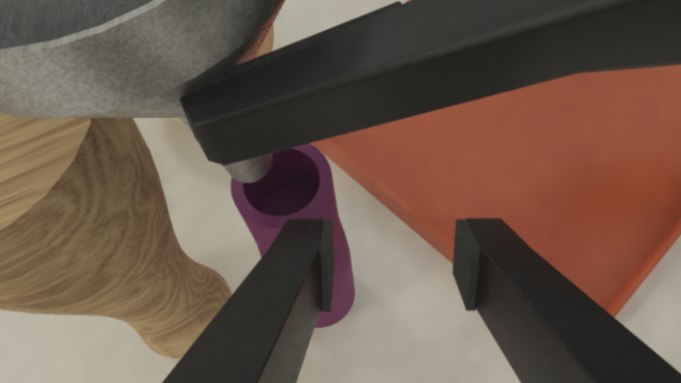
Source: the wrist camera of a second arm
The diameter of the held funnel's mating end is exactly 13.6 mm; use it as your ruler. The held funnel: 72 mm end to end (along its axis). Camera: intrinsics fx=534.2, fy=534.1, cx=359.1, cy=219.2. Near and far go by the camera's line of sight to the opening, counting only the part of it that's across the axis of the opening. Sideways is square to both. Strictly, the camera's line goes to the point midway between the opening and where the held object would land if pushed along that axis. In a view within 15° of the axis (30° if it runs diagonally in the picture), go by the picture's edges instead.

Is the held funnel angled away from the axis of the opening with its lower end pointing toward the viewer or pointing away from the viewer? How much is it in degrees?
1° away

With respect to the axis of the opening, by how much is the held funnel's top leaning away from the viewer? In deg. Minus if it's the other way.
-1

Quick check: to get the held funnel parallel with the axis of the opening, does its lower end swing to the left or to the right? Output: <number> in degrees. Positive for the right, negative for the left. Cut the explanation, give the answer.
-5

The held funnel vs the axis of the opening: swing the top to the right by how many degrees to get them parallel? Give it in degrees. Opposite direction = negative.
5

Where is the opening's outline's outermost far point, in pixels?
(269,150)

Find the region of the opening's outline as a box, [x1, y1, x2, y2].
[242, 148, 319, 215]

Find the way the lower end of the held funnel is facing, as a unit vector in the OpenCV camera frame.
[0.10, 0.36, 0.93]

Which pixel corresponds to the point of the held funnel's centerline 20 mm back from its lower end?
(220,114)

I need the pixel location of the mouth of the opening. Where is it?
(281,181)

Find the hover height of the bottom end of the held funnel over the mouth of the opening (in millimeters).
11.0

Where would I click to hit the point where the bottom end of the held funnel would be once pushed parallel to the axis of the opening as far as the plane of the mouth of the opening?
(259,183)

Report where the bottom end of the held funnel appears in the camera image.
(249,161)
